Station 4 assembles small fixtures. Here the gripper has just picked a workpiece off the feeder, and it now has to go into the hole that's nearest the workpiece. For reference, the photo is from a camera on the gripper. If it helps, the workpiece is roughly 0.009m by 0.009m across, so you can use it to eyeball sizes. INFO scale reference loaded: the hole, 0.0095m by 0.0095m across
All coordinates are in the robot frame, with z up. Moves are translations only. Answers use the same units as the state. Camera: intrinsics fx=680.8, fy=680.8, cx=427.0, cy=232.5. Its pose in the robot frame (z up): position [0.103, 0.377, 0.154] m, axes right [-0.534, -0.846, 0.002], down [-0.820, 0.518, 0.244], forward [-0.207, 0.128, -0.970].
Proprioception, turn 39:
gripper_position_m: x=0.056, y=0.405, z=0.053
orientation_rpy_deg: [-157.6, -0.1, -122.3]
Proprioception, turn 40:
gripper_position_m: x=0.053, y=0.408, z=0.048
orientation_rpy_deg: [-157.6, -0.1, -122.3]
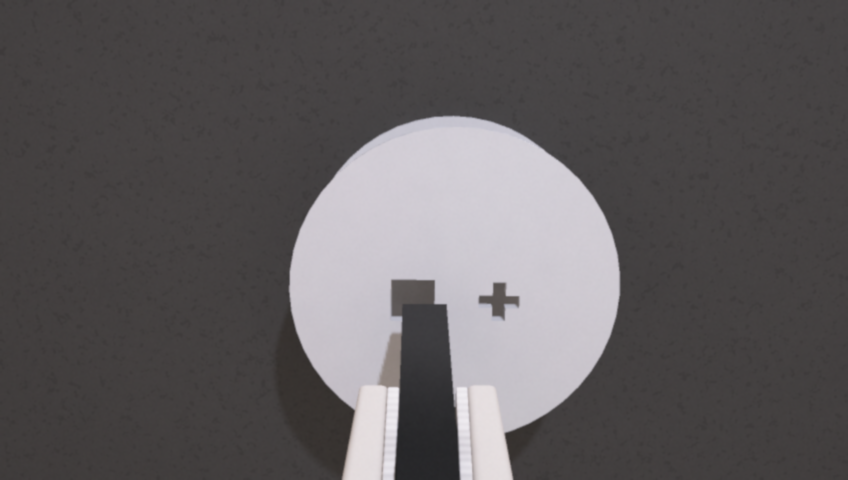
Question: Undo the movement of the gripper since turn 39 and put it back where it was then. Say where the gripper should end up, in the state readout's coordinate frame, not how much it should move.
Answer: x=0.056, y=0.405, z=0.053

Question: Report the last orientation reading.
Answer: [-157.6, -0.1, -122.3]

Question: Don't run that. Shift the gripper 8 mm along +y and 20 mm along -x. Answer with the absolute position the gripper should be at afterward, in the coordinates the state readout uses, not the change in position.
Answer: x=0.033, y=0.416, z=0.048
